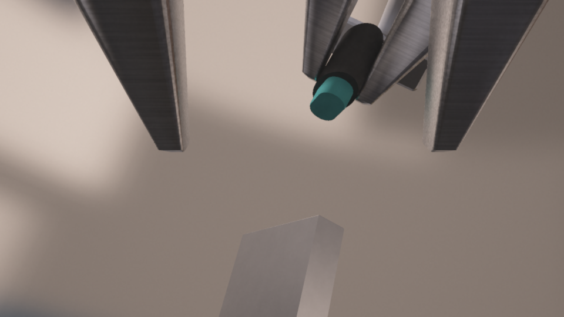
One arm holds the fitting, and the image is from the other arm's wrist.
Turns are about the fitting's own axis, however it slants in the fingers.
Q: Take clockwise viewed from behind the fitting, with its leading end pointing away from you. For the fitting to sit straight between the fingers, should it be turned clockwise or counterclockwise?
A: Clockwise
